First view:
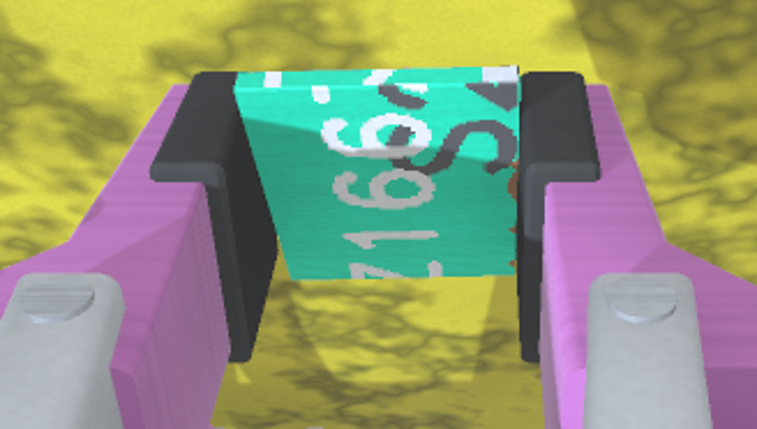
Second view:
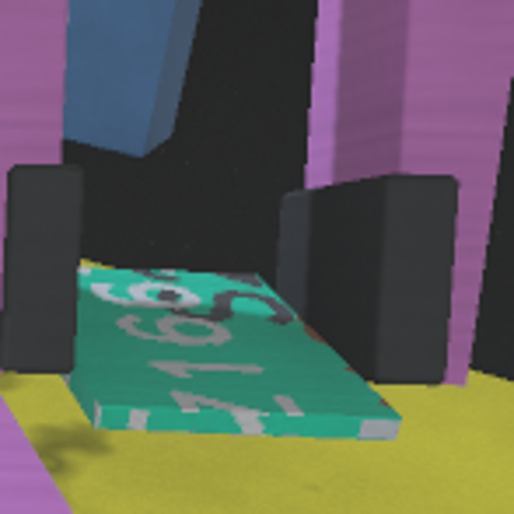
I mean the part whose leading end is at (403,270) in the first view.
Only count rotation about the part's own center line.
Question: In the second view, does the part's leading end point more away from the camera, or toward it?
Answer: Toward
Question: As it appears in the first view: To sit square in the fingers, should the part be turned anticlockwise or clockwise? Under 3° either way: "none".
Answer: none
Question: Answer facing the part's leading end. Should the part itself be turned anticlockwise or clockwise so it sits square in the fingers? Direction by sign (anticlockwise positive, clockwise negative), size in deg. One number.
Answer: +1
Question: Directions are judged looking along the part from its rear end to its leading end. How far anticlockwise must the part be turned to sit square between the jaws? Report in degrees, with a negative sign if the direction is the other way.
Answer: -1
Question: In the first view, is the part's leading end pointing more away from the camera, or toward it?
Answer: Away
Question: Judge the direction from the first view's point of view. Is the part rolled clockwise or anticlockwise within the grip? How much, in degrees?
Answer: Anticlockwise, 1°
